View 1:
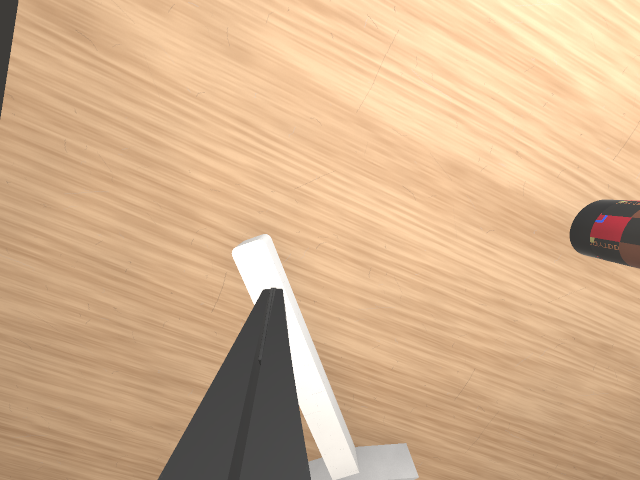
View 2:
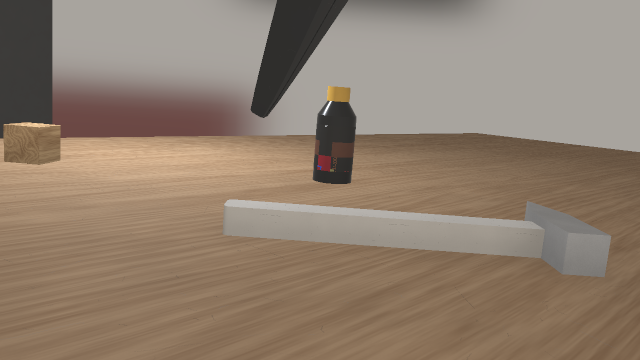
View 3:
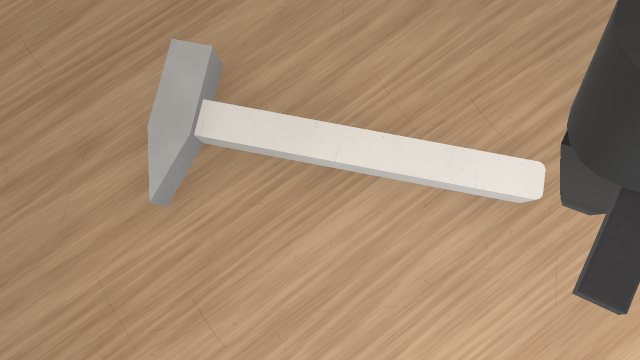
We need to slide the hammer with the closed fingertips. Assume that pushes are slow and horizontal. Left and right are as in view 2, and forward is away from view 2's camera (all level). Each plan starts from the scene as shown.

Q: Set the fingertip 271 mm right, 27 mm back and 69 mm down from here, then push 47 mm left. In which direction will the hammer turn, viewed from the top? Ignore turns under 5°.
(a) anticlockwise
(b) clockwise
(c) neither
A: c

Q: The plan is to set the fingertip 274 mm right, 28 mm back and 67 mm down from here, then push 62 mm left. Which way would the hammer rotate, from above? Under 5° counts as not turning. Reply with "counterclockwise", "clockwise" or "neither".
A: neither

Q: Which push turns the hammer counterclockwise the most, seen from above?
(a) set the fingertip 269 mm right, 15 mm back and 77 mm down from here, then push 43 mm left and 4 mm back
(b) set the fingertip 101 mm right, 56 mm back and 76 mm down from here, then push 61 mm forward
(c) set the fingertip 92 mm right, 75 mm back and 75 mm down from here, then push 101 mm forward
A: (a)
